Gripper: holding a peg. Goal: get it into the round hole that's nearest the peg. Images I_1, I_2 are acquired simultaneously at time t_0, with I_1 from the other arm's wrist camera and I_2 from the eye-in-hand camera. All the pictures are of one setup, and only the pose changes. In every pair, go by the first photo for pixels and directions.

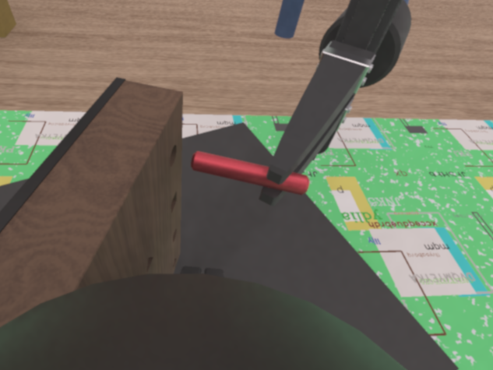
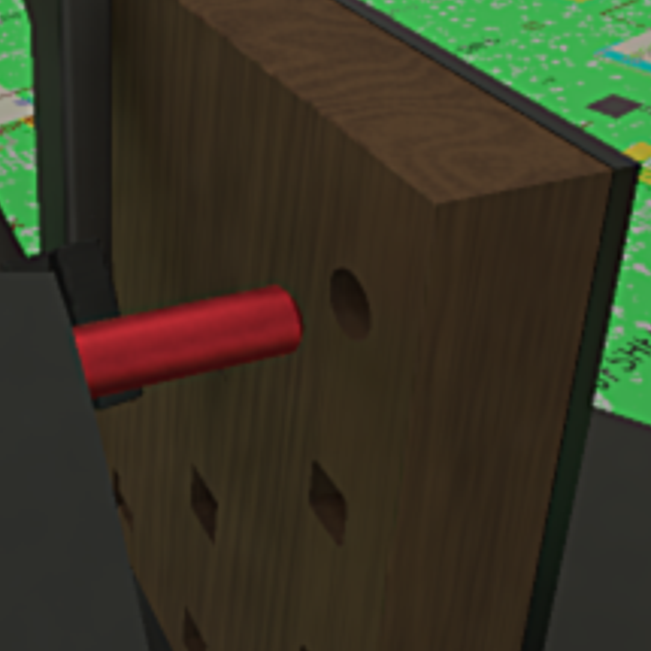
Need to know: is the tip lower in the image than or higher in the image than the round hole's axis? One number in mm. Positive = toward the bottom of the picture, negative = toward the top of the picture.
0.0

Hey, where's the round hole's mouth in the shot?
(173, 155)

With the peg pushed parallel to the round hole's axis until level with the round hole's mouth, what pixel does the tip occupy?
(173, 155)

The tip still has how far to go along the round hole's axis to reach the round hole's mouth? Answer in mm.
9.1 mm

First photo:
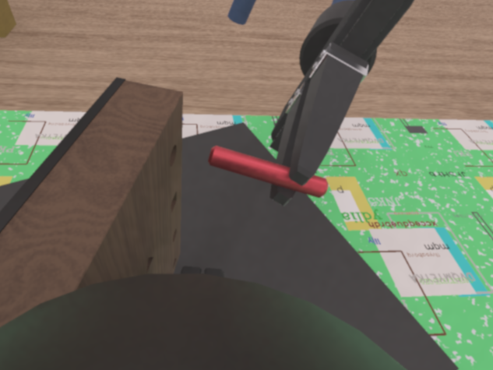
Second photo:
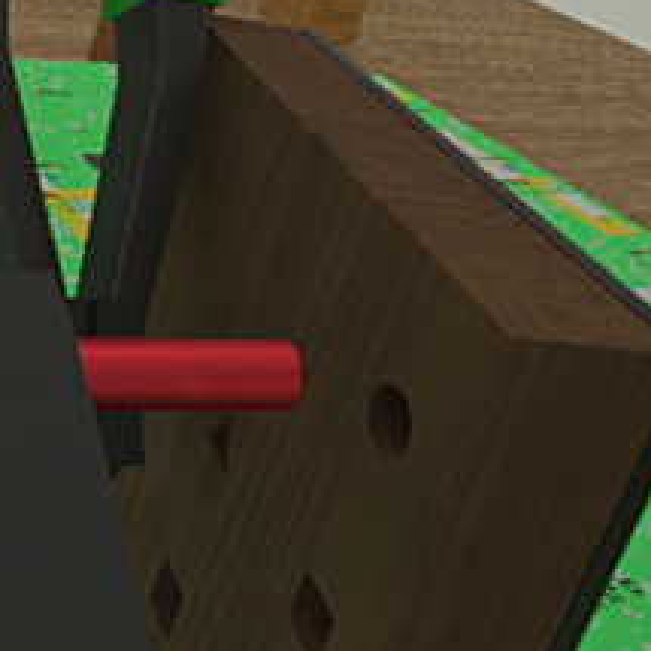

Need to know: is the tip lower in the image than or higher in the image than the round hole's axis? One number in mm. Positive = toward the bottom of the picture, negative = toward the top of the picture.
-4.0

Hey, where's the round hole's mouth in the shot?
(173, 155)

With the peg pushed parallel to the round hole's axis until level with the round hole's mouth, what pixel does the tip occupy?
(173, 146)

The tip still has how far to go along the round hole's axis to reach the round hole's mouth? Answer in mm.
16.7 mm

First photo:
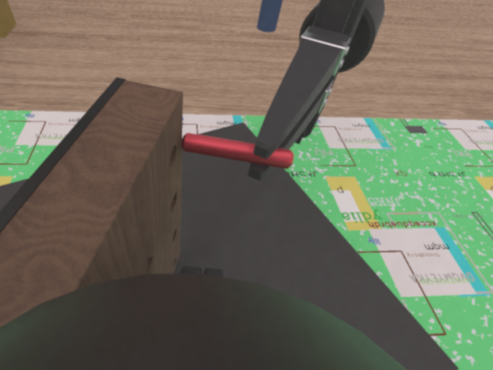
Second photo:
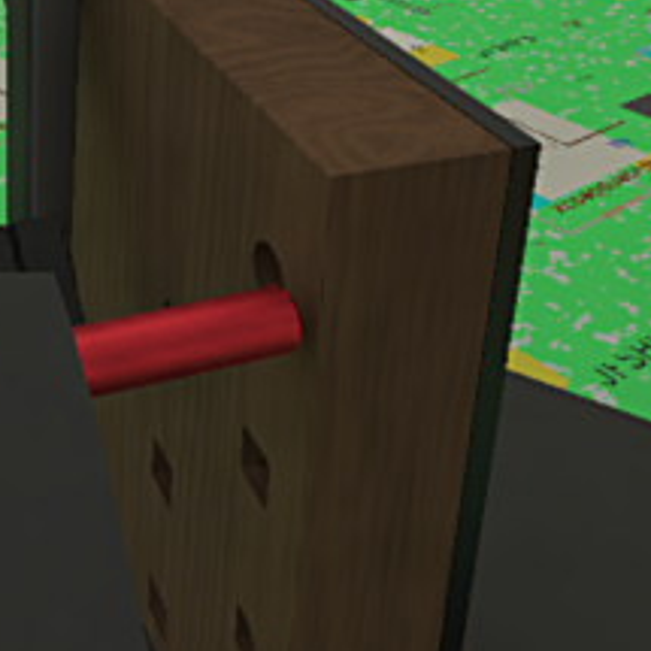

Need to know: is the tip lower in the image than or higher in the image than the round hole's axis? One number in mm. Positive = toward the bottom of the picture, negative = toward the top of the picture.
-7.4

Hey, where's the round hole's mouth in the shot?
(173, 155)

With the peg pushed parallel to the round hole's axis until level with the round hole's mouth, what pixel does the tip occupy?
(179, 140)

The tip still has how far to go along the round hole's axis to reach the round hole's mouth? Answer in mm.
1.6 mm

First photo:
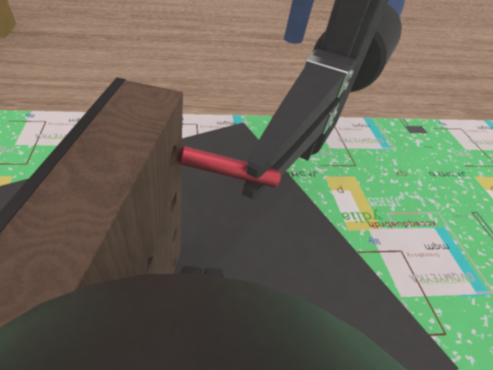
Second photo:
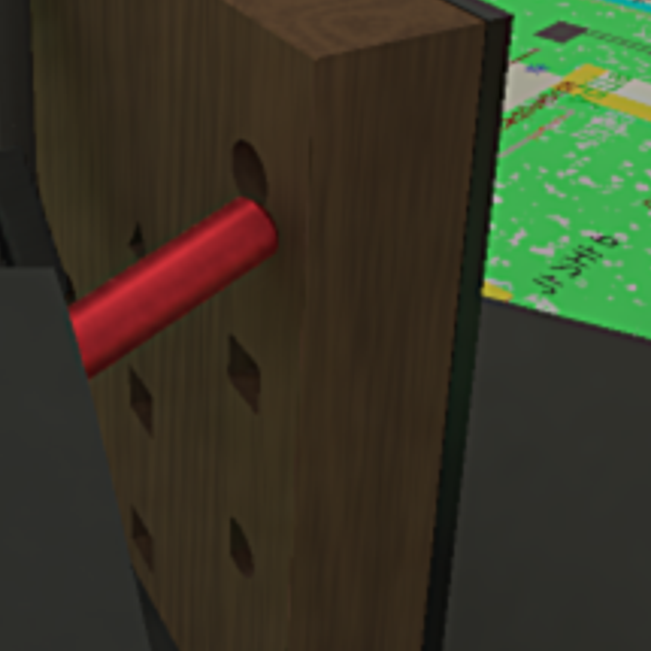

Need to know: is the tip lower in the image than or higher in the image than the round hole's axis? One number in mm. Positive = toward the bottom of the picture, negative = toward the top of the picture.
-1.1

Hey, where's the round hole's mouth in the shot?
(173, 155)

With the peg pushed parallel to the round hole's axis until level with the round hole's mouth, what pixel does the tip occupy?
(176, 154)

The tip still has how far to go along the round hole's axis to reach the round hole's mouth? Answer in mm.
1.0 mm

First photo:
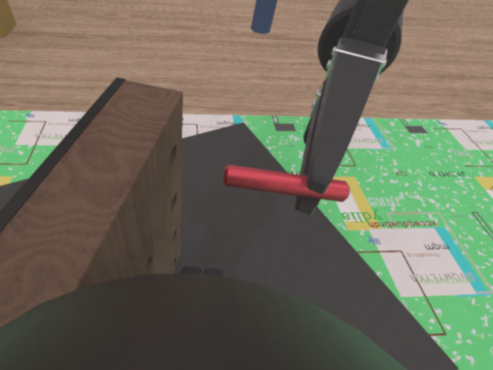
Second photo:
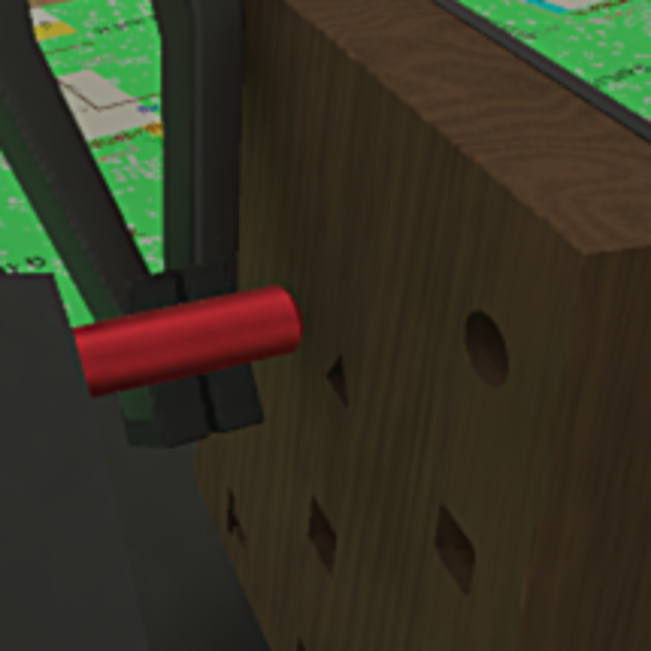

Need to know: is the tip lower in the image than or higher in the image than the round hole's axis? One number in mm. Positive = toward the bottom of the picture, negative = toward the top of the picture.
+3.3

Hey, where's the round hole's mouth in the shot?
(173, 155)

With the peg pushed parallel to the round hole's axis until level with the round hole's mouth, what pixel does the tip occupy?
(167, 162)

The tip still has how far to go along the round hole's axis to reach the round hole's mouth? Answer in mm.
24.8 mm

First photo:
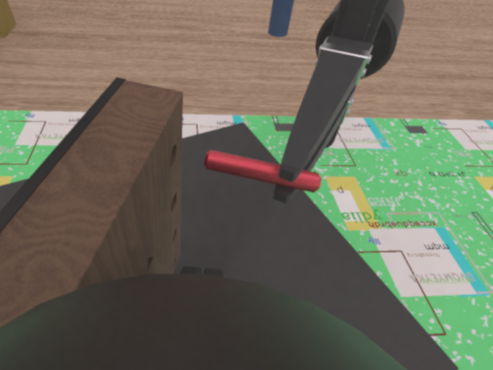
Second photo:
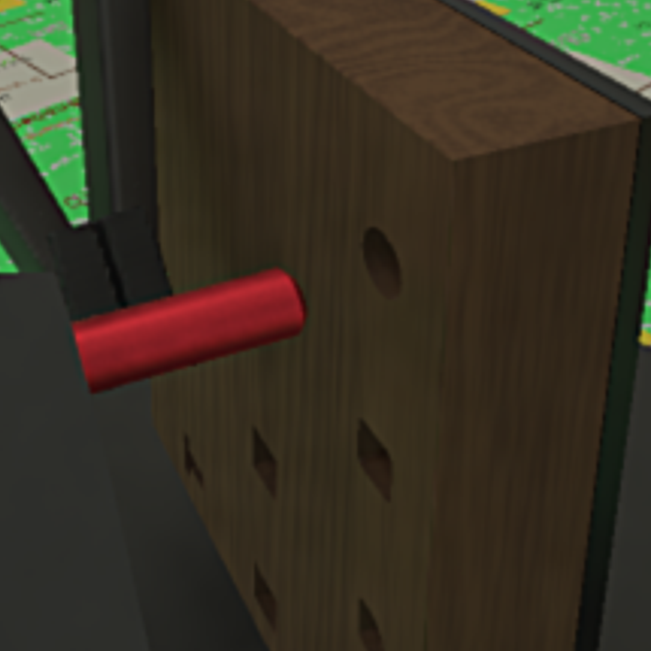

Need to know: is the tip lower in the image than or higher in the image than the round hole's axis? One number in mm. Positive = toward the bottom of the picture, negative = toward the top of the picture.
-1.8

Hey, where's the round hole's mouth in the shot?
(173, 155)

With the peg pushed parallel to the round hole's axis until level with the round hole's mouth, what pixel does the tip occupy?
(175, 152)

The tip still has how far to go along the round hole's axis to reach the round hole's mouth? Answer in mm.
14.5 mm
